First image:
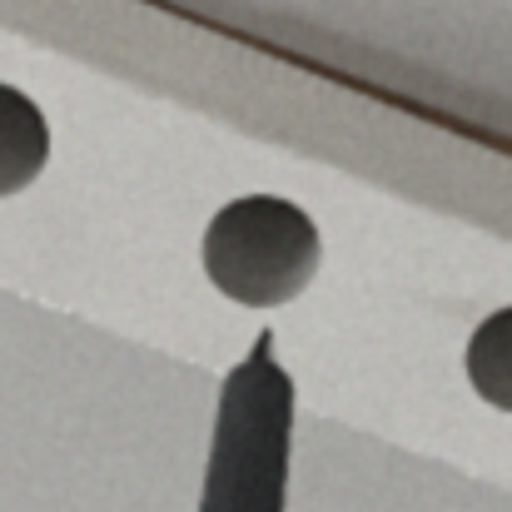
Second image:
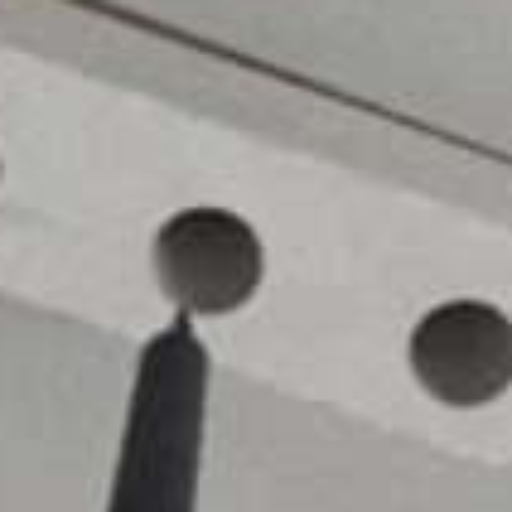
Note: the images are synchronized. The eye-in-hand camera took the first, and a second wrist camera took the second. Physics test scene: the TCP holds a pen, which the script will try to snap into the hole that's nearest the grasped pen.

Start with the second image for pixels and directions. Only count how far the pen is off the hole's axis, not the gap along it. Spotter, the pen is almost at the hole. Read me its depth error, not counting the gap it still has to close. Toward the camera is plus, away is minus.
+1.1 mm

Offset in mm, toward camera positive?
1.1 mm

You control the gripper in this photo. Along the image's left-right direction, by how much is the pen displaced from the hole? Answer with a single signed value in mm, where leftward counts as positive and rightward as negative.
+2.0 mm

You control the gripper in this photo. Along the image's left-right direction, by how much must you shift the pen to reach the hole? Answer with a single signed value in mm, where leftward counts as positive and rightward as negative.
-2.0 mm

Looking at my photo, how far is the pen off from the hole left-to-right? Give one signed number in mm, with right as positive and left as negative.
-2.0 mm
